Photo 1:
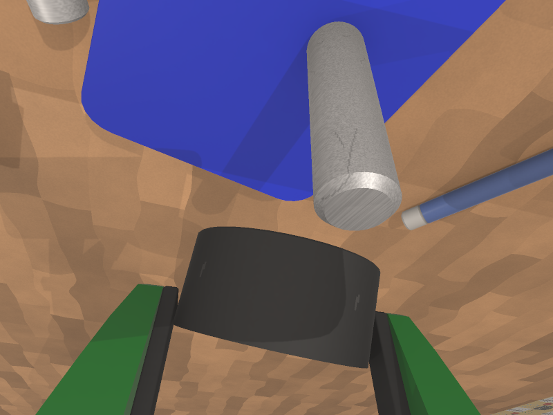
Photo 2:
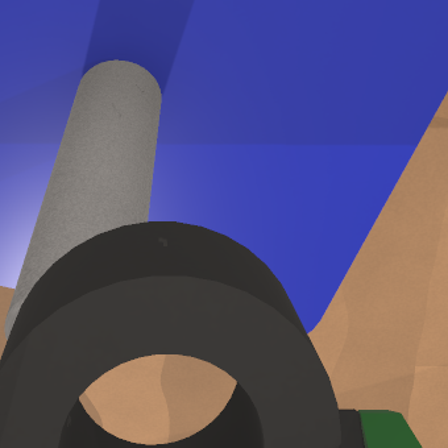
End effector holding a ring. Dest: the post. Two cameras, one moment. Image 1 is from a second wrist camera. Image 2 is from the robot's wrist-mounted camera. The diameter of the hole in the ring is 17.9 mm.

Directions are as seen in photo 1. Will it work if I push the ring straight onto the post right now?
No. Swing the ring's rear end 13° right and 20° towards the camera, pivoting on its leading end. Shift the ring 12.9 mm right and 2.0 mm towards the camera. Then slide it straight on.
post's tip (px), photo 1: (358, 210)
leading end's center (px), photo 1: (287, 255)
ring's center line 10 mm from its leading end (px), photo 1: (275, 313)
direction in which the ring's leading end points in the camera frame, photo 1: [0.21, -0.93, 0.30]
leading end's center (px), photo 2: (157, 365)
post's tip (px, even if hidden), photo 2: (67, 346)
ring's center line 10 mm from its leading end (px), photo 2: (160, 419)
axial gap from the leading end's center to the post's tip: 7.4 mm
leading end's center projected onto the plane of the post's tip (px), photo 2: (161, 310)
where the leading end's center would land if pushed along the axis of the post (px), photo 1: (287, 221)
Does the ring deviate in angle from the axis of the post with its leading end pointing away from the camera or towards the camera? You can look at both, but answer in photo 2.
away
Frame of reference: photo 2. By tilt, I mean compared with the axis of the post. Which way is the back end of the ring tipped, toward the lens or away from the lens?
Toward the lens
